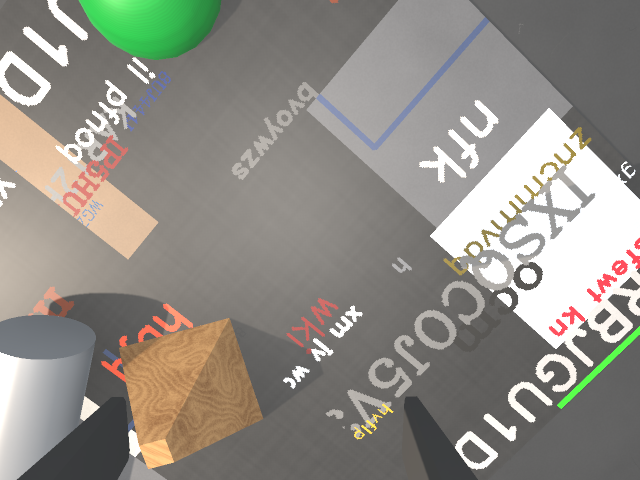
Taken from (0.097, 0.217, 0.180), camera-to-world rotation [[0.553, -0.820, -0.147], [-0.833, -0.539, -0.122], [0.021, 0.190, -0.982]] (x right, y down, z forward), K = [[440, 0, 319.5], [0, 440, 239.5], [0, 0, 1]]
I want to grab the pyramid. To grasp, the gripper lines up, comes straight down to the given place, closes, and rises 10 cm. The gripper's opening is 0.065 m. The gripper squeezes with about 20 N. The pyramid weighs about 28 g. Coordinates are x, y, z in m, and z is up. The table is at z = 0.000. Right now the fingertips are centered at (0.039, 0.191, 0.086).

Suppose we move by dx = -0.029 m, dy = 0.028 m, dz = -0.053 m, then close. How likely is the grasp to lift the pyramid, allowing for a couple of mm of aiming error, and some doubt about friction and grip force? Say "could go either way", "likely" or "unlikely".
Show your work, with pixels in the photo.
Open fingertips: (78, 358) and (262, 358)
Their height above the table: 0.033 m
Way in: clear.
Between the pads: nothing. They close 0.008 m to the side of it.
Answer: unlikely

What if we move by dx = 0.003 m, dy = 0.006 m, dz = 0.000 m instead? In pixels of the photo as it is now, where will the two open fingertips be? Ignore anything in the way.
(110, 402) and (388, 402)

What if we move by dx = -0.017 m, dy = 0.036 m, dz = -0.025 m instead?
(23, 356) and (251, 356)
